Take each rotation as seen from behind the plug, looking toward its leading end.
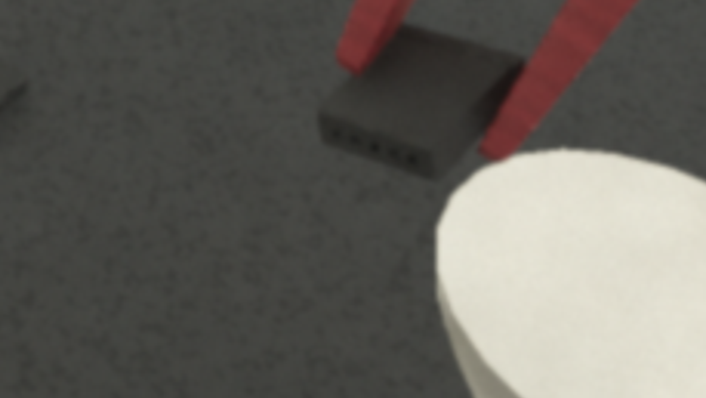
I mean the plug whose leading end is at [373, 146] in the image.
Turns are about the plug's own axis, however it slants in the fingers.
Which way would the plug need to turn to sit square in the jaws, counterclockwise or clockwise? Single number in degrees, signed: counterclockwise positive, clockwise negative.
28
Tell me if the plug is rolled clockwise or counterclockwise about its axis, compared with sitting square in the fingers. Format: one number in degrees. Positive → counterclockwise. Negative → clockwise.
-28
